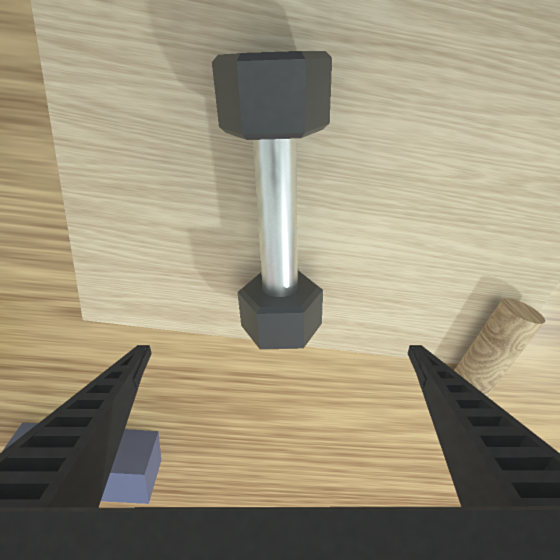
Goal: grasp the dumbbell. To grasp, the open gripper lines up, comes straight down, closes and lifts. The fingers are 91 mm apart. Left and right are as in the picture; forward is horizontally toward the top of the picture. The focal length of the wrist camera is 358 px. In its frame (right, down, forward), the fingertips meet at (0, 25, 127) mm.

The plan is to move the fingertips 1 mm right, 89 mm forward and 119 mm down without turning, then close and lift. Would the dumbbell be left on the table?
Yes

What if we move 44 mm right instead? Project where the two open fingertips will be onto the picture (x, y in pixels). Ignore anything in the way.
(274, 348) and (530, 348)

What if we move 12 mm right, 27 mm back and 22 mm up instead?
(182, 453) and (449, 453)

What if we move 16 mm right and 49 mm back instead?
(211, 436) and (425, 435)

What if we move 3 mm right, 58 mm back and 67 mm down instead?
(208, 345) and (360, 345)

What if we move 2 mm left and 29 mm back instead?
(159, 404) and (389, 404)

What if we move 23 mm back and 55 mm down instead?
(191, 308) and (366, 308)

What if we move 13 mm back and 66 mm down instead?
(193, 281) and (365, 281)
